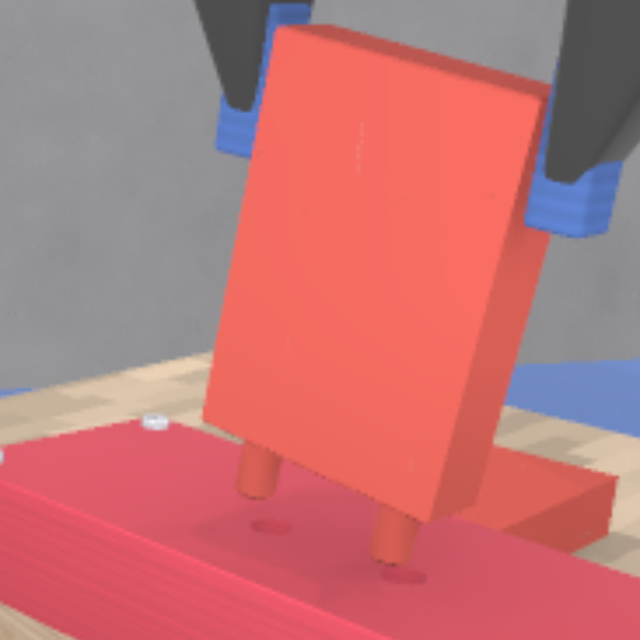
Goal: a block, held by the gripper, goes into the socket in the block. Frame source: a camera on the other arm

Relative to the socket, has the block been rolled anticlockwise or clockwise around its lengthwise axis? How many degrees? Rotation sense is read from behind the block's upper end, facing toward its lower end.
Anticlockwise, 5 deg
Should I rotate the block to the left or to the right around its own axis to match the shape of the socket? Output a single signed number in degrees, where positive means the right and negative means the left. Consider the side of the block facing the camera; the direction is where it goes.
-5
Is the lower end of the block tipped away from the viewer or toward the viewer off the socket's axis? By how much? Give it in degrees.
Away, 5 deg
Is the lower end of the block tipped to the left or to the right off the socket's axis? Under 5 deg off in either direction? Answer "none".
Left
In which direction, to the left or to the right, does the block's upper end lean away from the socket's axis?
Right
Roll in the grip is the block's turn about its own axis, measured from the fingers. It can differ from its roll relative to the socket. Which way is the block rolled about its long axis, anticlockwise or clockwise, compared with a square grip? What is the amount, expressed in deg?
0 deg
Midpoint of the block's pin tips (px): (319, 524)
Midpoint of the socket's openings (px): (335, 550)
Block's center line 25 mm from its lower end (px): (355, 370)
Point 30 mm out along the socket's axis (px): (357, 357)
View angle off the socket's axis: 71 deg
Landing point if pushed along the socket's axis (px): (317, 543)
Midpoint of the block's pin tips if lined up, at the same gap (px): (337, 531)
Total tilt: 8 deg
